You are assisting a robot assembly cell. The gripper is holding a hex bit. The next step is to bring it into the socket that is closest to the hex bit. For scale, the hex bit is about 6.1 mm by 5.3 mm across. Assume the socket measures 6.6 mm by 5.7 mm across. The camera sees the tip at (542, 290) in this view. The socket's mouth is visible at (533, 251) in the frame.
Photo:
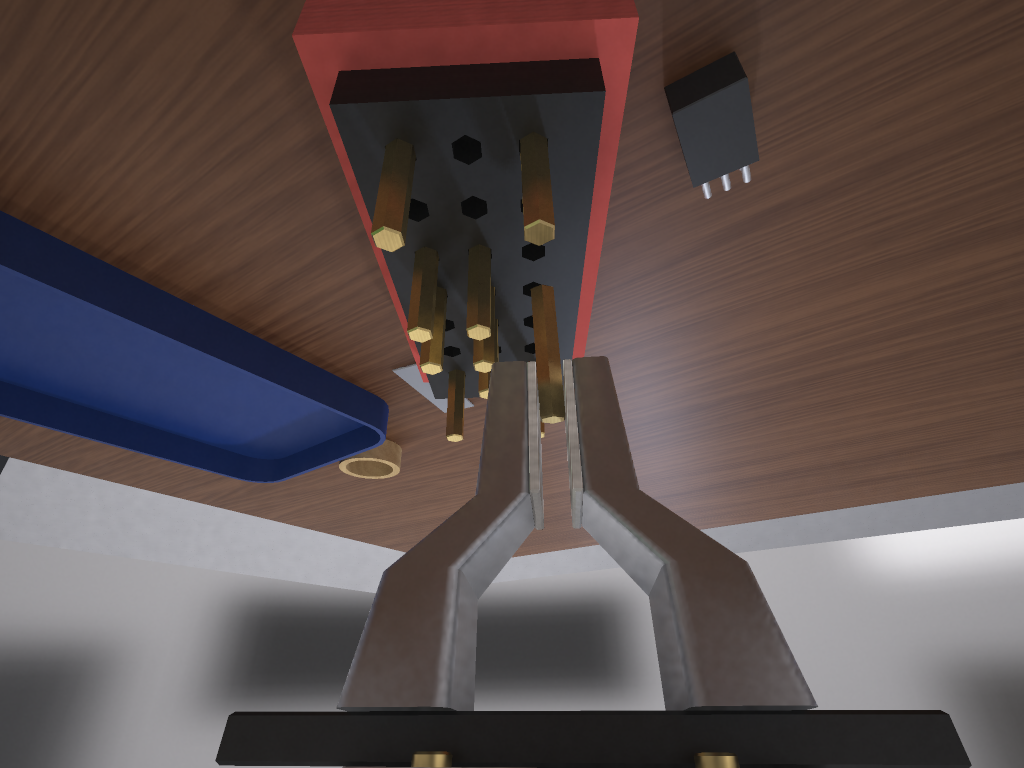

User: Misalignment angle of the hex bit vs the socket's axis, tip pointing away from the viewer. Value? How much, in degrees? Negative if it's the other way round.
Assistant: -9
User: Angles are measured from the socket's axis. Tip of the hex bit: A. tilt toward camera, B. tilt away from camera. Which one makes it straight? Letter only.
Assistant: B
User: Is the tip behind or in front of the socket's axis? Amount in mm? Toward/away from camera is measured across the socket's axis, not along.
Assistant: in front, 0.4 mm
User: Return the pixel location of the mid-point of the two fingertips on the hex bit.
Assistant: (550, 384)
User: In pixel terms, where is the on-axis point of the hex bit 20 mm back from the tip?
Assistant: (548, 369)
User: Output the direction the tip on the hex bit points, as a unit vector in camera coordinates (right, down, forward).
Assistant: [-0.05, -0.93, 0.36]
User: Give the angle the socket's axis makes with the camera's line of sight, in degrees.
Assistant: 45 degrees
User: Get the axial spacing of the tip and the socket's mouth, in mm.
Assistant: 12.9 mm
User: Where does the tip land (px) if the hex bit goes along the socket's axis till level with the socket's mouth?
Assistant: (539, 250)
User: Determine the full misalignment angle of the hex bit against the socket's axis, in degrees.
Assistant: 9 degrees
